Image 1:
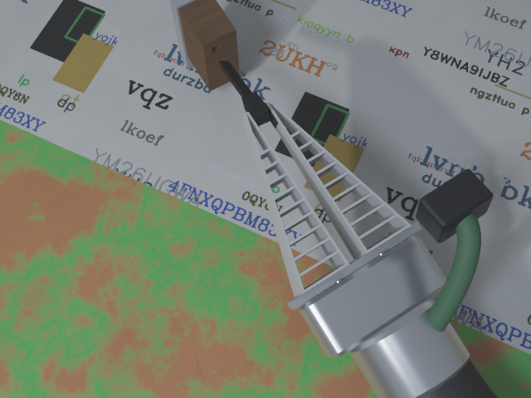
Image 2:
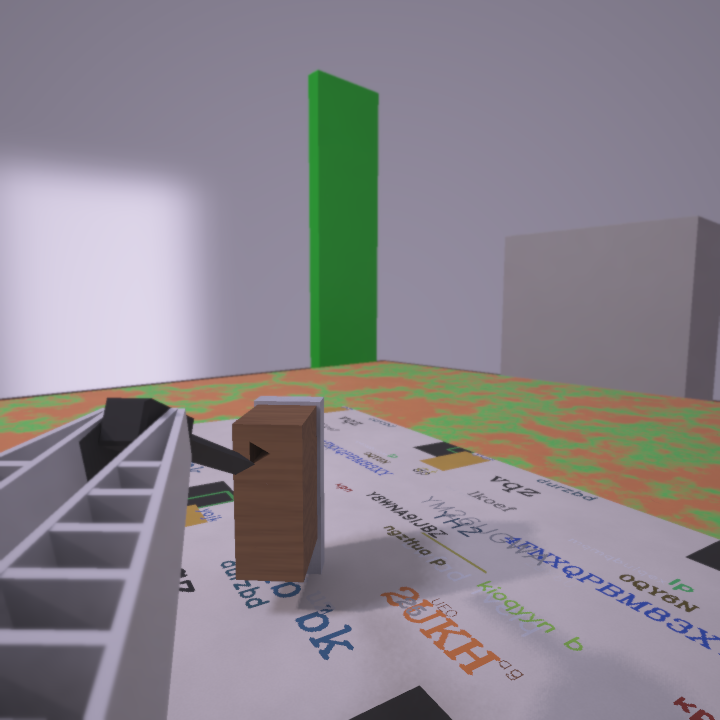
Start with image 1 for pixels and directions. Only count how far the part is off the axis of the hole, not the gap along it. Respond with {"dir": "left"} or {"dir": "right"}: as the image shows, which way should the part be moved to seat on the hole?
{"dir": "right"}
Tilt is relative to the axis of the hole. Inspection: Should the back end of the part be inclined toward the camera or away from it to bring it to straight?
The back end should be inclined 25° away from the camera.
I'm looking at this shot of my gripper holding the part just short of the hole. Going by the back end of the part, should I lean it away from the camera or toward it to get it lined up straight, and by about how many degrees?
Away from the camera, 25°
